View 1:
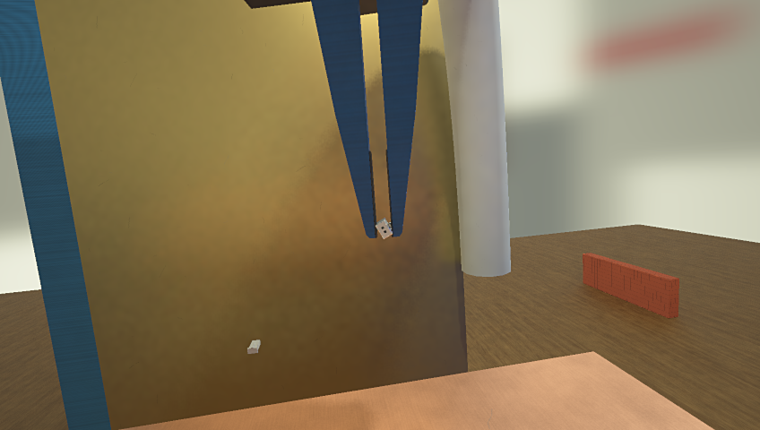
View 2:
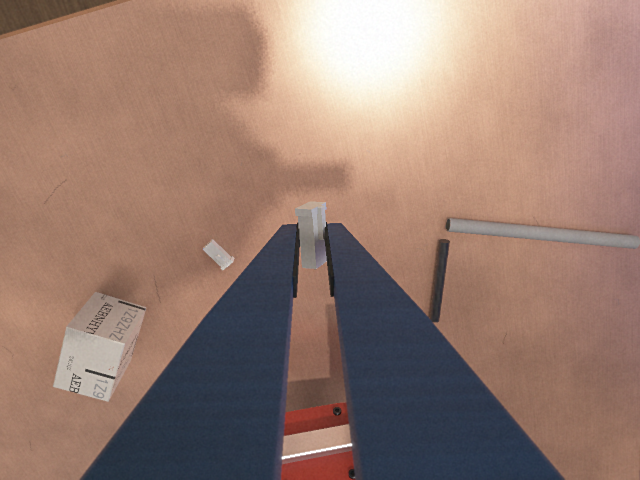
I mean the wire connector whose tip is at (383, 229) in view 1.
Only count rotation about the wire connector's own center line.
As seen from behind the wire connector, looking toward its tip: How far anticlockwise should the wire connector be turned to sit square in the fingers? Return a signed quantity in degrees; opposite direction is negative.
28
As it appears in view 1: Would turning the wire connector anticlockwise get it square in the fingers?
No
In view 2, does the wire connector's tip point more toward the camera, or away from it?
Away
